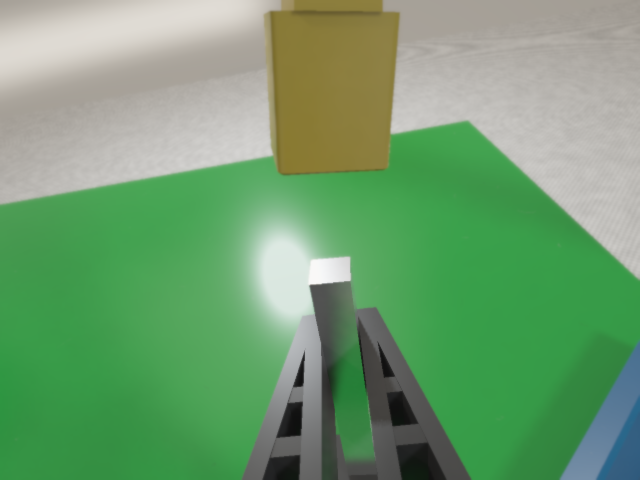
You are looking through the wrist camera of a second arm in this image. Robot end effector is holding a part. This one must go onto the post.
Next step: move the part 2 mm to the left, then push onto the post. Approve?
No. Tilt the part's back end 9° to the left and 5° nearer to the camera, pivoting on its leading end. Roll it 13° clockwise, as seen from its back end. Then make that move, and push it straight on.

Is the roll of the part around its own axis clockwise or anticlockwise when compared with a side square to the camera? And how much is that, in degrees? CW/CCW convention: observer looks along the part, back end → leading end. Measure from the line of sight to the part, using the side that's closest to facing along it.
anticlockwise, 11°

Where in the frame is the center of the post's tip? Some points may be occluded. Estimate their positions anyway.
[329, 270]

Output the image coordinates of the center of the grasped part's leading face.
[325, 158]

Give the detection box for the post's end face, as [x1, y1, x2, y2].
[308, 256, 350, 284]

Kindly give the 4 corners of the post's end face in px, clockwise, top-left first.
[311, 260], [349, 256], [350, 280], [308, 284]

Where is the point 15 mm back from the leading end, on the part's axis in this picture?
[325, 26]

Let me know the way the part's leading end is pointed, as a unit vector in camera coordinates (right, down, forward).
[0.00, 0.88, 0.47]

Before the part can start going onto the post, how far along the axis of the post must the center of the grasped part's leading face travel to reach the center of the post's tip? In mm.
18 mm

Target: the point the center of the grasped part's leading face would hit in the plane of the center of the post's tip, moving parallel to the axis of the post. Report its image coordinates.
[341, 269]

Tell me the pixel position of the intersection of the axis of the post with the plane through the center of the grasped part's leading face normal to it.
[311, 159]
